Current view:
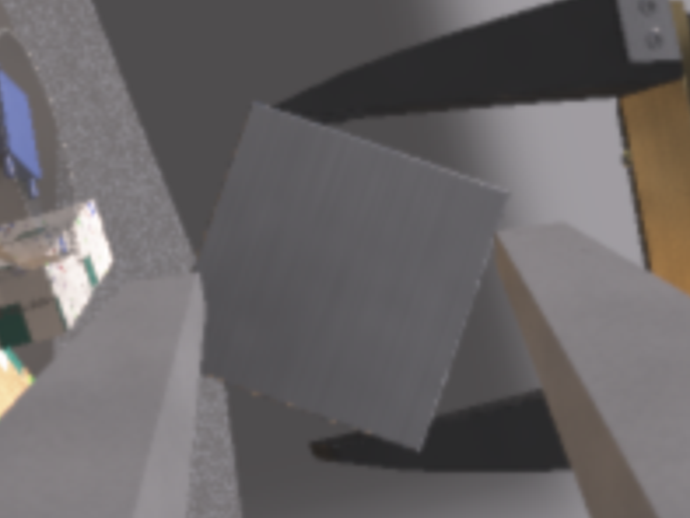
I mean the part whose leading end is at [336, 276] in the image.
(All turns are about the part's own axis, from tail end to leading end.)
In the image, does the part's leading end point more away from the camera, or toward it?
Toward
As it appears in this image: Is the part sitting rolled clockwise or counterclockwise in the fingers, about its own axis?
Clockwise
